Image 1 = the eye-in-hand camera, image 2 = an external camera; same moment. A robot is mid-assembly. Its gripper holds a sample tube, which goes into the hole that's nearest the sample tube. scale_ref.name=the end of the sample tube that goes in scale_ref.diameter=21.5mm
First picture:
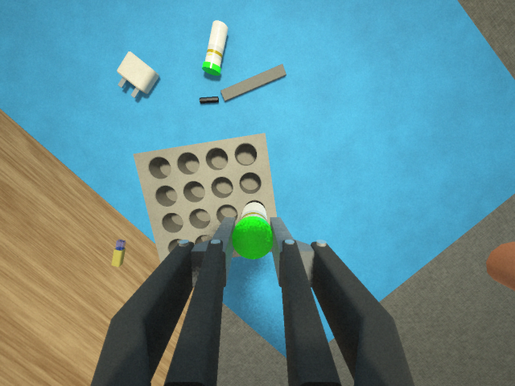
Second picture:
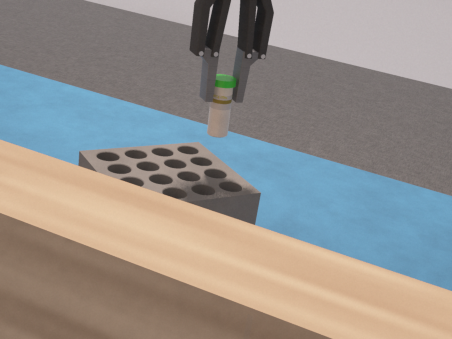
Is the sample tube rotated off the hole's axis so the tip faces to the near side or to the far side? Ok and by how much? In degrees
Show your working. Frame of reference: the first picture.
If it were straight, the sample tube would be seen about 17° from end-on
It's seen about 15° from end-on
Its rear end leans 17 - 15 = 2° to the near side, so its tip points to the far side
Answer: far side, 2°
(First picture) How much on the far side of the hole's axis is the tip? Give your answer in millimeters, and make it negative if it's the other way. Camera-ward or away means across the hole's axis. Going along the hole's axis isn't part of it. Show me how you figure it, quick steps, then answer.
The first picture: tip at (254, 213), hole at (254, 210)
The second picture: tip at (217, 134), hole at (215, 173)
Let g be the gap along the axis, d the offset away from the first picture's camera, and s the offset to the right in the first picture
s ≈ -0.4 mm
In the first picture it looks 2.4 mm out along the axis: 0.28 g + 0.96 d = 2.4
In the second picture it looks 40.0 mm out along the axis: 0.92 g - 0.36 d + 0.18 s = 40.0
Solving: g = 40.0 mm, d = -9.2 mm
Answer: -9.2
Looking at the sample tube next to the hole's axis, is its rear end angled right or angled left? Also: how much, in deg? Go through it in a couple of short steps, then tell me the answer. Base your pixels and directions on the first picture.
Tip at (254, 213)
50 mm back along its center line: (253, 233)
If it were straight, that would be at (254, 235)
The difference has a component of 1.8 px left
At about 1.5 px/mm, that's 1.8 / 1.5 = 1.2 mm
Its rear end leans asin(1.2 / 50) = 1° that way, so its tip points right
Answer: left, 1°
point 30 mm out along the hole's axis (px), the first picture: (254, 219)
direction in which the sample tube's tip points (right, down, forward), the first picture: [0.03, -0.14, 0.99]
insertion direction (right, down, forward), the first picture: [0.00, -0.17, 0.99]
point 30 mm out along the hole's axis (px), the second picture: (219, 146)
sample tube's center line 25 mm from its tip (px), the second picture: (219, 111)
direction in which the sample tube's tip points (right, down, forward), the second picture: [-0.11, 0.92, 0.38]
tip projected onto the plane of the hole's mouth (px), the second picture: (211, 169)
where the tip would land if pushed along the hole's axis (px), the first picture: (254, 202)
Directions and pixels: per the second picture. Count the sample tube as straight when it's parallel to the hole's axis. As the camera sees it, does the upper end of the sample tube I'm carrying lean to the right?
No
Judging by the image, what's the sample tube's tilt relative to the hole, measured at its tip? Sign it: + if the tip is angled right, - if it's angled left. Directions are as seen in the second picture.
2°
